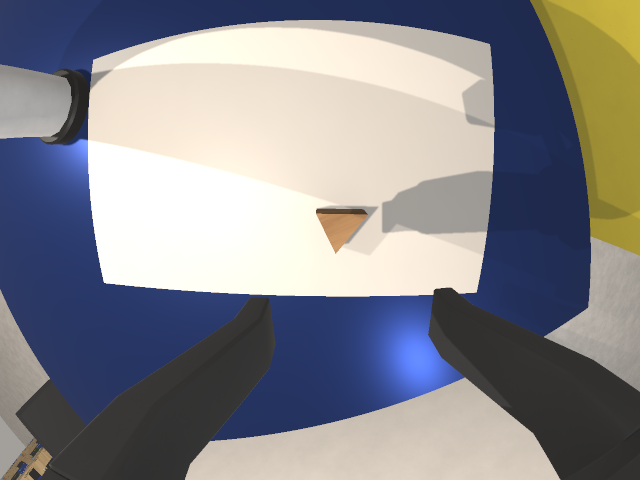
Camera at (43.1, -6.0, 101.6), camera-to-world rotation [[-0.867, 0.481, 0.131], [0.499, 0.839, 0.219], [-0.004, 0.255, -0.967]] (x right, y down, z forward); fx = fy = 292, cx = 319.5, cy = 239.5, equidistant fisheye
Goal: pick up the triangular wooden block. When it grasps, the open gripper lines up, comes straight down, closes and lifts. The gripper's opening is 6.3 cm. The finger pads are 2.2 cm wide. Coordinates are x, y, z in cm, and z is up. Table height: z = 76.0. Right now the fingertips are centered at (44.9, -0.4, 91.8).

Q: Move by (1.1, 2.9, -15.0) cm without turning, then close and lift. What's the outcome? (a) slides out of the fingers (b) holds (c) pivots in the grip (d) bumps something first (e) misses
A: e

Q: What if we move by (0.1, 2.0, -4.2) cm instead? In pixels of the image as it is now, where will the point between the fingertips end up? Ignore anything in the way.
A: (360, 309)

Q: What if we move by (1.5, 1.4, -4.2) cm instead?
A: (333, 312)

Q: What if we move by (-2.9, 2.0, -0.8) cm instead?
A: (432, 313)

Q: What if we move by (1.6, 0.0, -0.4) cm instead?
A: (318, 331)
